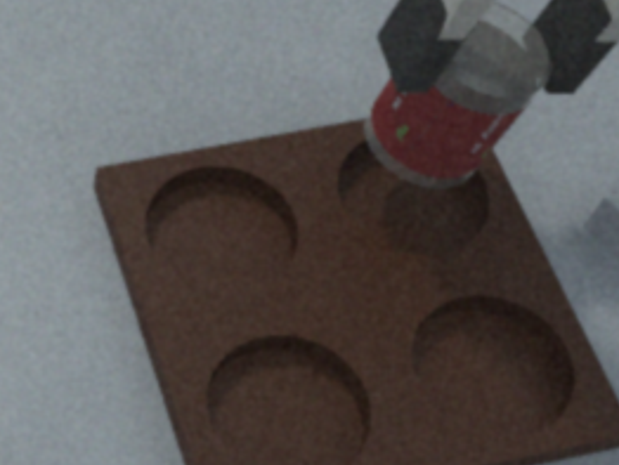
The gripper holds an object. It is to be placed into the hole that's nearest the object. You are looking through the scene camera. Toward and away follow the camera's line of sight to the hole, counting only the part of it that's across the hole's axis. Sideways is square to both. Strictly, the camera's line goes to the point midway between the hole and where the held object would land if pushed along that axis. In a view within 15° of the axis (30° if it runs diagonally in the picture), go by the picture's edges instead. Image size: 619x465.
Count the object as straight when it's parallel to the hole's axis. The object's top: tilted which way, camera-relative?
Away from the camera.
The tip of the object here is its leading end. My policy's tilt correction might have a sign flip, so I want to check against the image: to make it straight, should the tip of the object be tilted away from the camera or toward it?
The tip should be tilted away from the camera.
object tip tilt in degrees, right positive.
-7
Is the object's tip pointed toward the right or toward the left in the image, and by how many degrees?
Toward the left, 7°
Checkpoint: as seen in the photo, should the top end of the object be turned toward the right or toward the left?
left
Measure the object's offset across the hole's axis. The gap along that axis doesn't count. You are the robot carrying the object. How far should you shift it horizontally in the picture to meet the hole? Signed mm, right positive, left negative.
+5.0 mm
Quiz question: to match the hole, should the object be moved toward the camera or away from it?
Toward it
